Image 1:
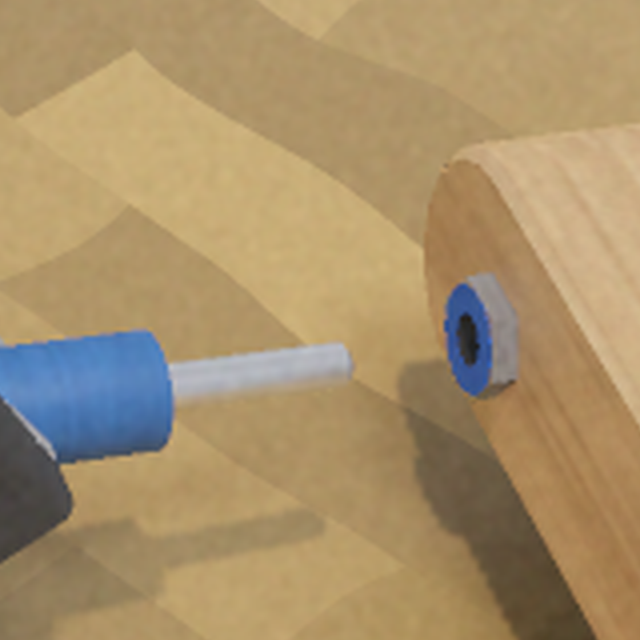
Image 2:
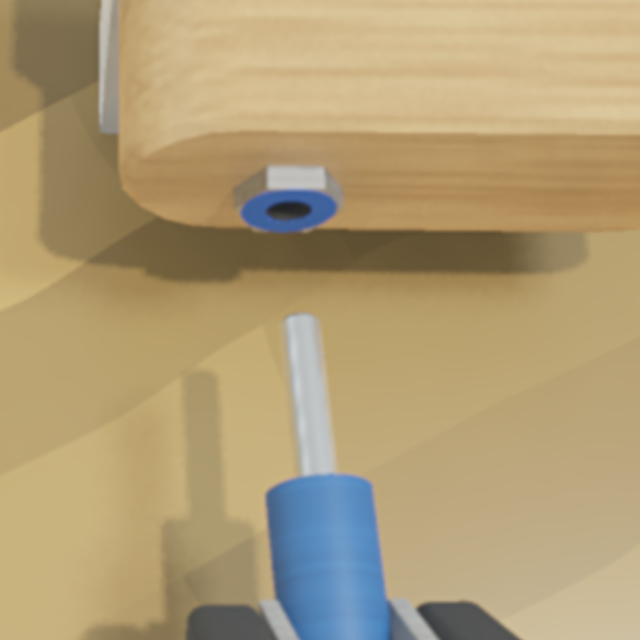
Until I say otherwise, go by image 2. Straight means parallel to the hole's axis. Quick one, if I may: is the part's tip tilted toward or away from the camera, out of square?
Away
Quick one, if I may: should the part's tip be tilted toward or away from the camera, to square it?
Toward
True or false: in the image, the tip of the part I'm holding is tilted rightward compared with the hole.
False
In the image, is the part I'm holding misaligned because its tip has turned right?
No
